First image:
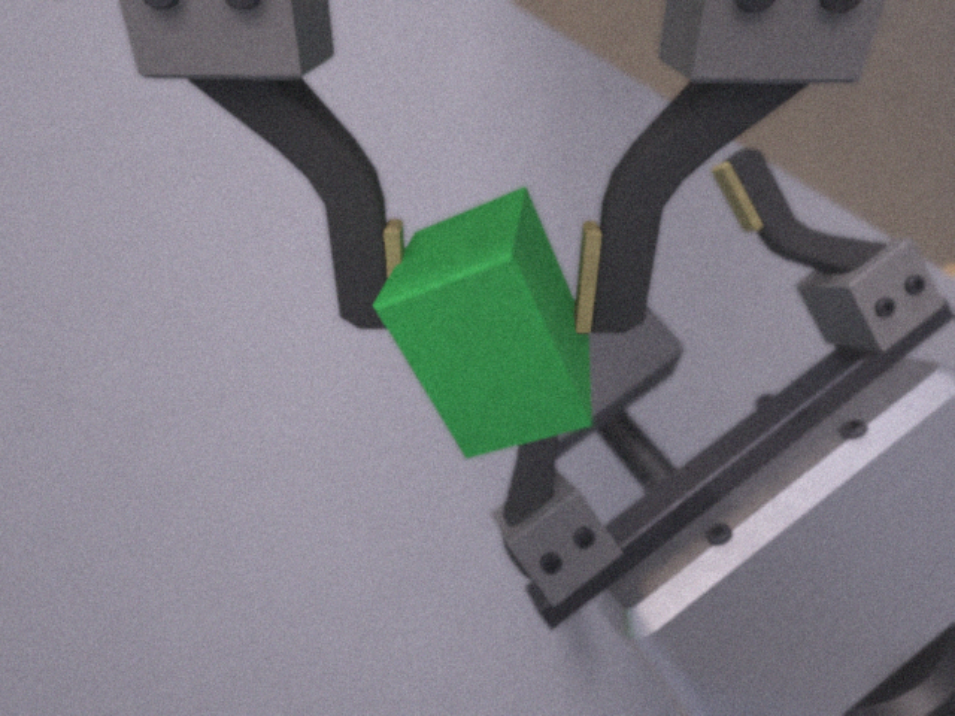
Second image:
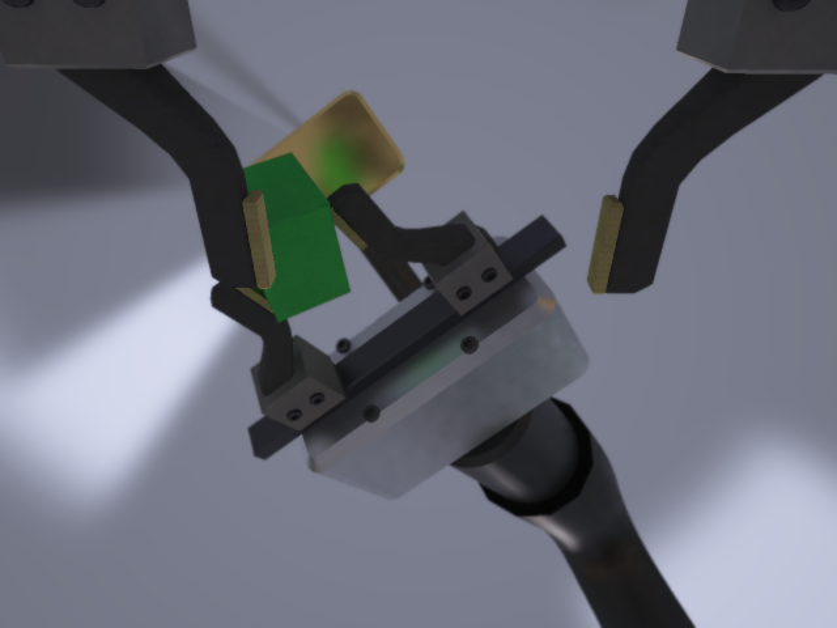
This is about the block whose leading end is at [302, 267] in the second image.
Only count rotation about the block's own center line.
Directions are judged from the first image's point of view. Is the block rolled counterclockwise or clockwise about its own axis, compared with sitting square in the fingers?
Counterclockwise

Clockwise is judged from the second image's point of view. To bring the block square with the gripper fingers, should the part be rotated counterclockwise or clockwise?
Counterclockwise
